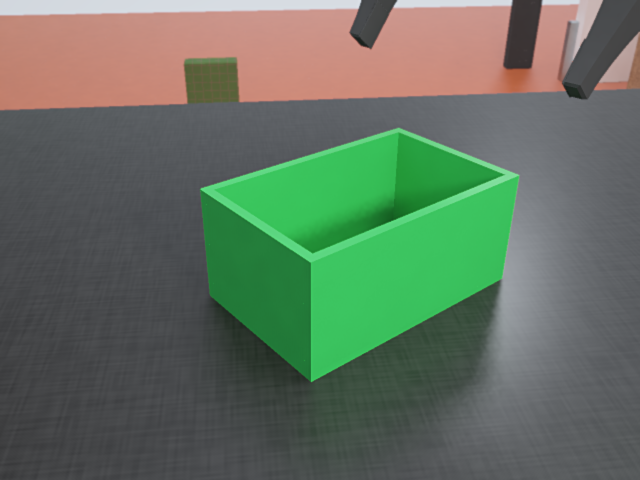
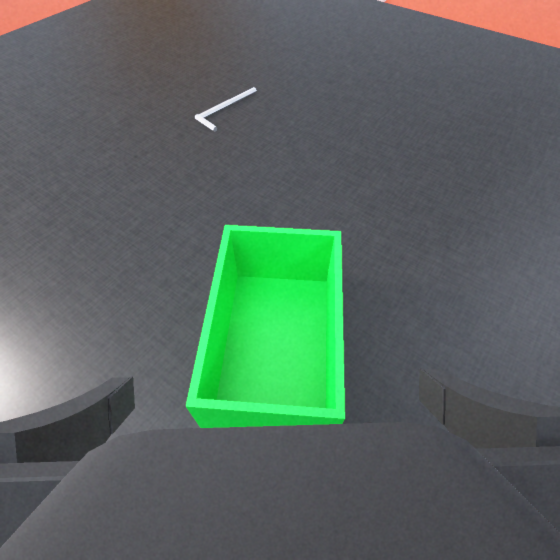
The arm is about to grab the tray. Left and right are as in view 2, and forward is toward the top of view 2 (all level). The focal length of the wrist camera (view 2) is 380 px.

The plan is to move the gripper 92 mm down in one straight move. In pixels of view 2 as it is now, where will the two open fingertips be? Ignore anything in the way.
(186, 446) and (370, 440)

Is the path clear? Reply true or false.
false

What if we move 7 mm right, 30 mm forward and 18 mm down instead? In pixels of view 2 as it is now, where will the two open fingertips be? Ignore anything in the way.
(176, 339) and (408, 333)

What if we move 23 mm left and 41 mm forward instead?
(101, 296) and (344, 290)

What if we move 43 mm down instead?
(164, 423) and (391, 416)

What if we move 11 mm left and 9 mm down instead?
(113, 399) and (384, 392)

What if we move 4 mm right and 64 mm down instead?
(182, 434) and (388, 428)

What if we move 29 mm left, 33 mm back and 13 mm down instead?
(40, 499) and (342, 490)

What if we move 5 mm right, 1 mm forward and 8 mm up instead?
(140, 381) and (438, 373)

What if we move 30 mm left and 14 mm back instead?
(38, 431) and (340, 422)
